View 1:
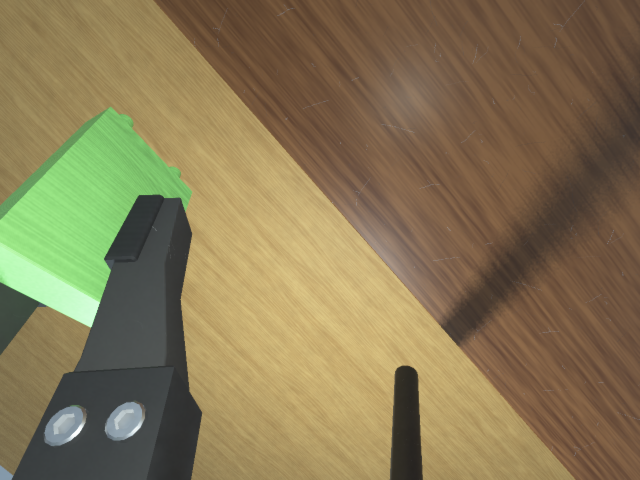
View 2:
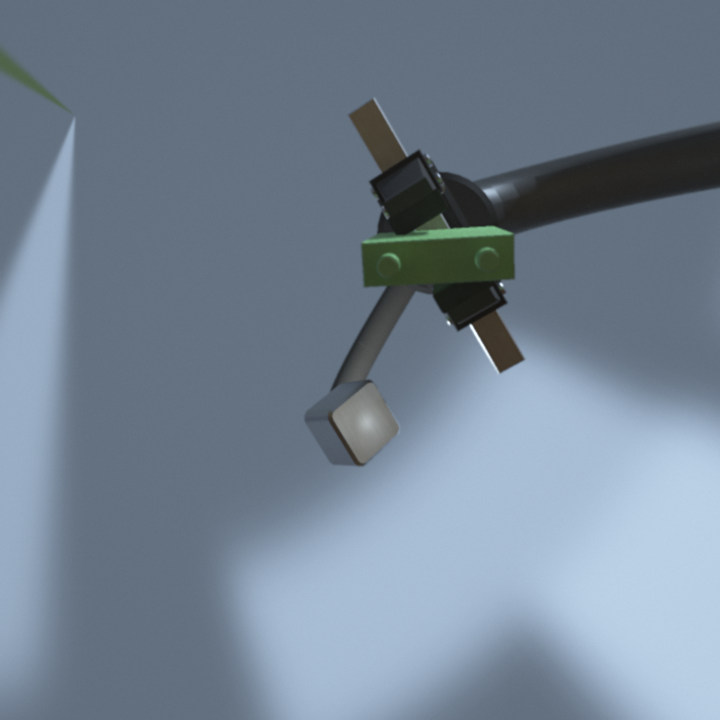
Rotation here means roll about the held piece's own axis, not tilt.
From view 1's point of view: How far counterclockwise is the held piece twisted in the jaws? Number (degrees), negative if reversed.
28
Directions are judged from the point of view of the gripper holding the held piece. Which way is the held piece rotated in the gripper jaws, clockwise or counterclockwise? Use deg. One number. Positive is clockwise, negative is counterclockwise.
-28
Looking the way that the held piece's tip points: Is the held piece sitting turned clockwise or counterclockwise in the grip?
Counterclockwise
